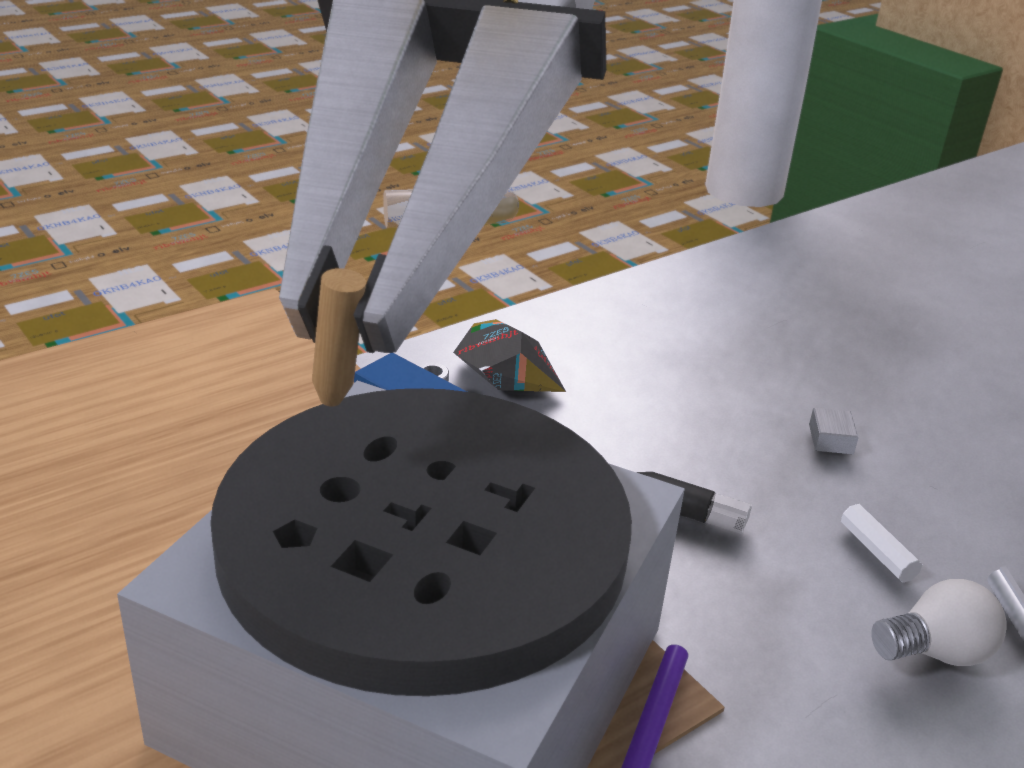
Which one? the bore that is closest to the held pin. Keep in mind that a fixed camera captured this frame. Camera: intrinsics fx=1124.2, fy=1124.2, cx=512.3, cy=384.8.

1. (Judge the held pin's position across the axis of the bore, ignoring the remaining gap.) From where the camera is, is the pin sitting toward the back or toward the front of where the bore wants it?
back
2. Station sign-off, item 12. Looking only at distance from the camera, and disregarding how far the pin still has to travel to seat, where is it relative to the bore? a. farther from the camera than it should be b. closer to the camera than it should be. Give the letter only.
a
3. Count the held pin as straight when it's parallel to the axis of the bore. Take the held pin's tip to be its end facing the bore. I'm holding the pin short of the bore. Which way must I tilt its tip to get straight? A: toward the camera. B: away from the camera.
A
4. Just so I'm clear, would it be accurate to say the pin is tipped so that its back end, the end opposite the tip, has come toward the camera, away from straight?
Yes
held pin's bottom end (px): (330, 399)
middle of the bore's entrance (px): (340, 489)
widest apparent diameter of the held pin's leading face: 22 px
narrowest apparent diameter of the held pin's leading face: 13 px
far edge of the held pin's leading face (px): (330, 393)
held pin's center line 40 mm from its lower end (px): (343, 280)
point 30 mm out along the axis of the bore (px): (337, 406)
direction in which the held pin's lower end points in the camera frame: [-0.18, 0.79, 0.58]
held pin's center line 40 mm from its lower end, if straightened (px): (326, 275)
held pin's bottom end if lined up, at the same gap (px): (337, 408)
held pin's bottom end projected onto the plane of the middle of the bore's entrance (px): (333, 479)
